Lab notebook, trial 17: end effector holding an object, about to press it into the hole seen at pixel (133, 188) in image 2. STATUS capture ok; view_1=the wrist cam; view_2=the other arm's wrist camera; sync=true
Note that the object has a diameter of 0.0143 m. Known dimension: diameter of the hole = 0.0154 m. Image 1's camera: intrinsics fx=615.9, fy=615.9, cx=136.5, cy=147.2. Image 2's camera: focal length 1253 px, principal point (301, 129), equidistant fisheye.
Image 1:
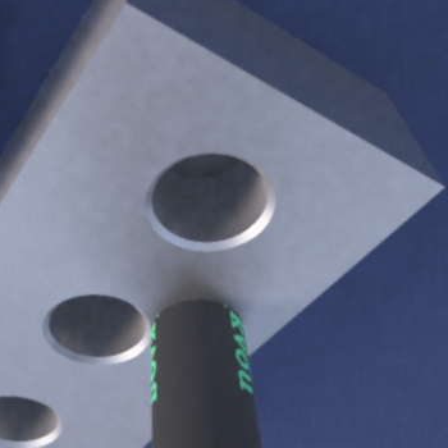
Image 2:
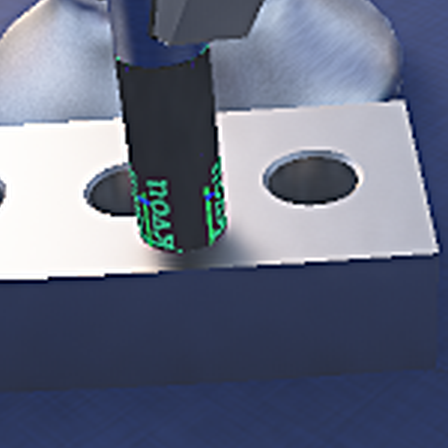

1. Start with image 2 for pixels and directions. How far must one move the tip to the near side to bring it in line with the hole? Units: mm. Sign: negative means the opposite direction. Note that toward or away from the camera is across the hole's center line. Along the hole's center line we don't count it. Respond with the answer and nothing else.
-13.8
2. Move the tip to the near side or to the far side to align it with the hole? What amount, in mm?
far side, 13.8 mm
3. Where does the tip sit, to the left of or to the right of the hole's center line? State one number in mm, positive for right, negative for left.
7.3
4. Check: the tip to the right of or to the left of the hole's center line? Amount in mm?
right, 7.3 mm
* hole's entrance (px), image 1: (96, 331)
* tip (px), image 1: (196, 328)
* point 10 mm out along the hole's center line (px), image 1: (92, 388)
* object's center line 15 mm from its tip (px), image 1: (204, 419)
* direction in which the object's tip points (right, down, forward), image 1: [0.01, -0.58, 0.82]
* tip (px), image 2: (182, 227)
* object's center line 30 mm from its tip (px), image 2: (163, 62)
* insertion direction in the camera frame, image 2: [0.05, 0.86, 0.51]
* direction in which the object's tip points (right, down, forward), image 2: [0.05, 0.86, 0.51]
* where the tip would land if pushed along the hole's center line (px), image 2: (183, 228)
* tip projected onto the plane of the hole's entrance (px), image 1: (196, 327)
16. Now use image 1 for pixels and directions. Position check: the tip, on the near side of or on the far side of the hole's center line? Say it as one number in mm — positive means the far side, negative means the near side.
-1.0
